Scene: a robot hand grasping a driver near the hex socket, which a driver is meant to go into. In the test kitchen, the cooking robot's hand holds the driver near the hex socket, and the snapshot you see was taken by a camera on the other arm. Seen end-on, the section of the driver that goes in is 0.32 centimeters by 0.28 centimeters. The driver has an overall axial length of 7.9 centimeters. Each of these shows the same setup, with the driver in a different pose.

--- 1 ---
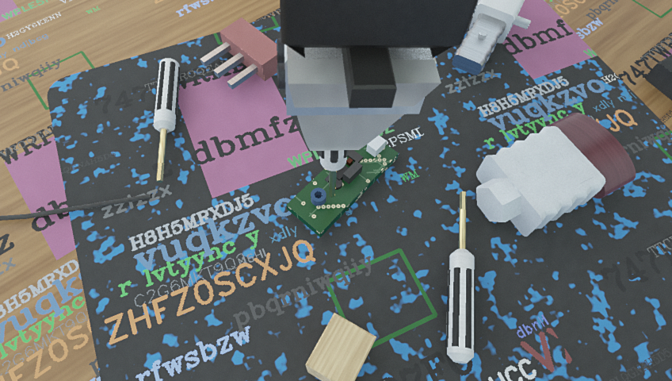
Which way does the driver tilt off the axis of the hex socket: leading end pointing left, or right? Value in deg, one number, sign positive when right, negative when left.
-0.1
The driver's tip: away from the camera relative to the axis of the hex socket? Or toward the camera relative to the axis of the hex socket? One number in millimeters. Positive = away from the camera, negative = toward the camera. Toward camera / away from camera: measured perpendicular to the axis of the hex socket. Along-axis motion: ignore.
-1
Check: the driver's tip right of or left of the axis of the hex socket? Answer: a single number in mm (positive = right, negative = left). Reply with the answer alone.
6
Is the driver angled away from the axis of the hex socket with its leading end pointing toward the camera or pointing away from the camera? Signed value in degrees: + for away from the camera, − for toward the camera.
2.3
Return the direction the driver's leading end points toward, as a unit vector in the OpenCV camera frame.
[-0.02, 0.44, 0.90]
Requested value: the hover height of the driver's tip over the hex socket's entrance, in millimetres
3 mm

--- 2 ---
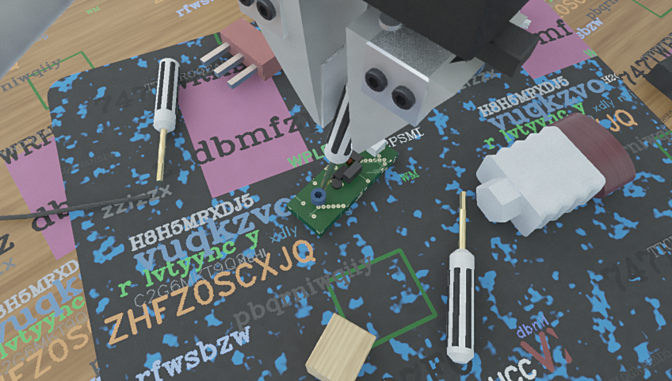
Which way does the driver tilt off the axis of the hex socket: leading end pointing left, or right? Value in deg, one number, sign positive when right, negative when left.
-9.9
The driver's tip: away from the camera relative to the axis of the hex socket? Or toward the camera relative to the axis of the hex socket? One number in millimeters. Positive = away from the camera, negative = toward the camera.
3
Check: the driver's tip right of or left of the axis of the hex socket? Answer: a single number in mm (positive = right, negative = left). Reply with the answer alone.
3
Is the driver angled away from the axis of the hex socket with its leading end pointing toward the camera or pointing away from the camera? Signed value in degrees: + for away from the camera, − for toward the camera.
3.3
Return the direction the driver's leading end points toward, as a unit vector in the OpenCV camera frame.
[-0.19, 0.42, 0.89]
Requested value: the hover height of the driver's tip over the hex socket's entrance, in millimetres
2 mm

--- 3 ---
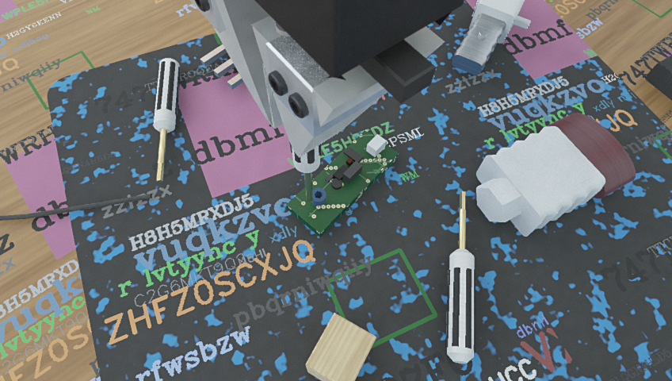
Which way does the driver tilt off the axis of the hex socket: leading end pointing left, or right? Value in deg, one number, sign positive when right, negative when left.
0.0
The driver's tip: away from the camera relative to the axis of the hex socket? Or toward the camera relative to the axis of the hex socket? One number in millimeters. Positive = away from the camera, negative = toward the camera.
-4
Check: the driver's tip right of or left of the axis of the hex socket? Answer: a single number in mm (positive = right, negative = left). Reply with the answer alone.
-4
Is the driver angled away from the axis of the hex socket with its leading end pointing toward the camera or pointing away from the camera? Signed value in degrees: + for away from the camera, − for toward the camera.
0.0
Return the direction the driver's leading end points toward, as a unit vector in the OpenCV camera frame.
[-0.02, 0.47, 0.88]
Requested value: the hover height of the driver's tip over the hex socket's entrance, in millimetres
2 mm

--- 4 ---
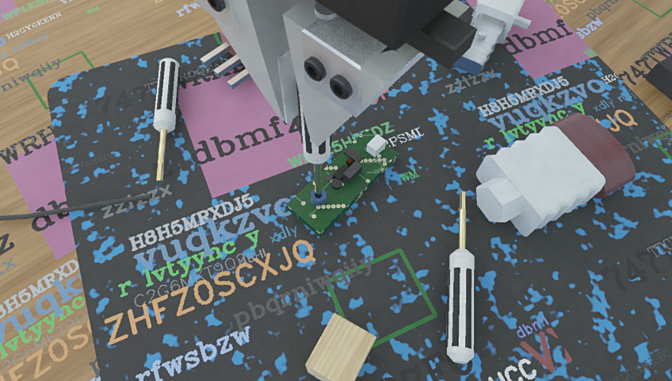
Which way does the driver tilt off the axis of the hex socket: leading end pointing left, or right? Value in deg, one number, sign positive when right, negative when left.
0.0
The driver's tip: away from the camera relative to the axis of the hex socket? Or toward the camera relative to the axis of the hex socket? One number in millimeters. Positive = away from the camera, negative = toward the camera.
0
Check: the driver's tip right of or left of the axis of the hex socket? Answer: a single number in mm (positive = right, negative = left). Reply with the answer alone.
0
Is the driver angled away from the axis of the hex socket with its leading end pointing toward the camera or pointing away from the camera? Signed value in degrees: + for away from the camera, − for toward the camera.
0.0
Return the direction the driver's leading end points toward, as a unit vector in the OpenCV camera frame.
[-0.02, 0.47, 0.88]
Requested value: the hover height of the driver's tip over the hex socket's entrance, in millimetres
3 mm

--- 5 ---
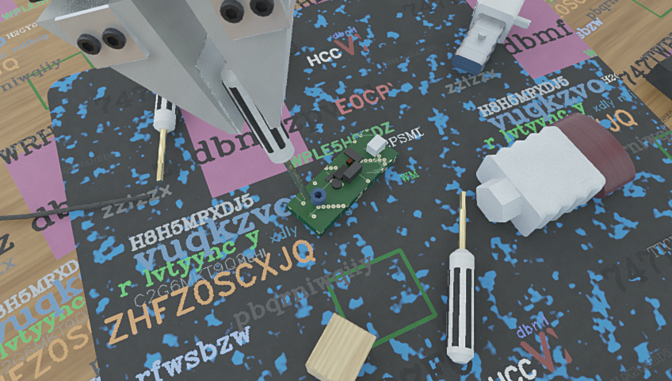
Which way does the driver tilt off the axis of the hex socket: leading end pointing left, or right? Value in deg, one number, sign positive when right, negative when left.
15.9
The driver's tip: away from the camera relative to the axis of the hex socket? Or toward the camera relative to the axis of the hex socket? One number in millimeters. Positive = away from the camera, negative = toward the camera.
-3
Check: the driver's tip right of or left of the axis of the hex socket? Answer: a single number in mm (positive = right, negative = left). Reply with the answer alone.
-5
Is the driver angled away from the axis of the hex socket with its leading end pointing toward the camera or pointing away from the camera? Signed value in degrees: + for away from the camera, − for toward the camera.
-9.0
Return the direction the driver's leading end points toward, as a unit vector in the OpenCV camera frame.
[0.27, 0.57, 0.78]
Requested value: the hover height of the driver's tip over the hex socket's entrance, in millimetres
3 mm
